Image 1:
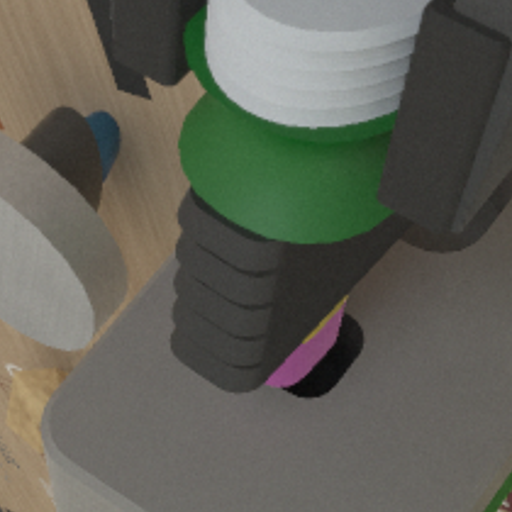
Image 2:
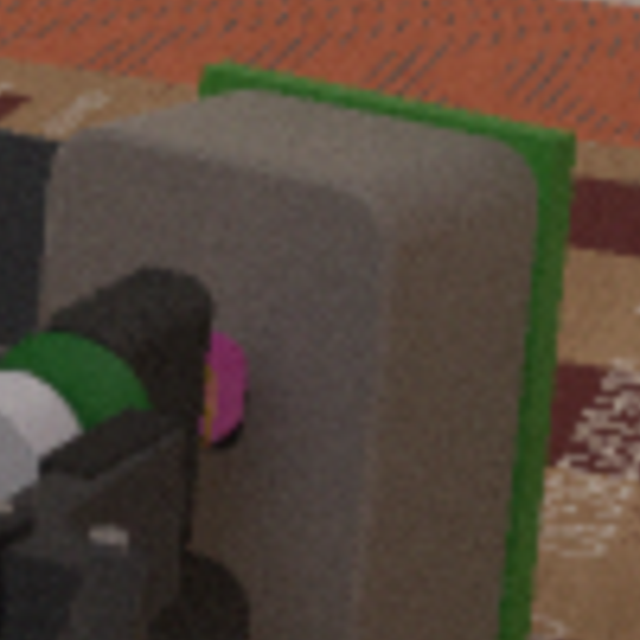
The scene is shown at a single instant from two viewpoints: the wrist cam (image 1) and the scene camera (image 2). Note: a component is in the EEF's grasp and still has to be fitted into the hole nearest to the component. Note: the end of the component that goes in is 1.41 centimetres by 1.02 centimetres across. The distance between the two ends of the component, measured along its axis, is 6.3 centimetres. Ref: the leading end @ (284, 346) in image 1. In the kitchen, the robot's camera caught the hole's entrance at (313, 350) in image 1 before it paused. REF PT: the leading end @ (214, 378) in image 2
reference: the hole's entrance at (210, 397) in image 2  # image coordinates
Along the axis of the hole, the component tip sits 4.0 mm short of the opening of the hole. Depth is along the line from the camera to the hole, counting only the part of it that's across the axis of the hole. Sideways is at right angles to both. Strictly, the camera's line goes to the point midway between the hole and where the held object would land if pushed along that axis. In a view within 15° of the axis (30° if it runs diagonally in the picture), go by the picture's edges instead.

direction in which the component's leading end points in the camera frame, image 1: [0.00, 0.47, 0.89]
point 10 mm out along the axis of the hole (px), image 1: (322, 310)
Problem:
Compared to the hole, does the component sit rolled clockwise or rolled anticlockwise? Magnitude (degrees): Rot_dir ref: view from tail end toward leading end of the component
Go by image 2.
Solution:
clockwise, 3 deg
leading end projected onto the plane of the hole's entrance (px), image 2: (228, 373)
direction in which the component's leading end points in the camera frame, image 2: [0.55, -0.10, 0.83]
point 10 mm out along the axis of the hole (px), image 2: (173, 410)
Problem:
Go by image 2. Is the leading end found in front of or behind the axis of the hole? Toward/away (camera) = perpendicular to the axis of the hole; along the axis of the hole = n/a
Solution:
in front
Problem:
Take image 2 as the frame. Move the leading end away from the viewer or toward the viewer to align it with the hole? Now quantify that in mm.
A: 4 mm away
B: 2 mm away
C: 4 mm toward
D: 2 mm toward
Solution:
A
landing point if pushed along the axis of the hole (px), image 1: (282, 361)
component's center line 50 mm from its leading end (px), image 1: (342, 43)
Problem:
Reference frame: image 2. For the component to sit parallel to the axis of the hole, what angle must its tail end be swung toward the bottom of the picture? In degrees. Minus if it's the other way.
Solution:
-6
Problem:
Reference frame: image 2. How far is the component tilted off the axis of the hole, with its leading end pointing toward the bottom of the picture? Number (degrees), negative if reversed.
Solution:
-6
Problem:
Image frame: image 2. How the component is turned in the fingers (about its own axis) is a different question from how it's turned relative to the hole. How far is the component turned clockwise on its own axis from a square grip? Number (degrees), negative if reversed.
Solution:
3
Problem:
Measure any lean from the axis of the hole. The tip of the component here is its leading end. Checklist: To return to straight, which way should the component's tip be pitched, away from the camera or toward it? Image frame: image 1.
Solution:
The tip should be pitched 6° away from the camera.
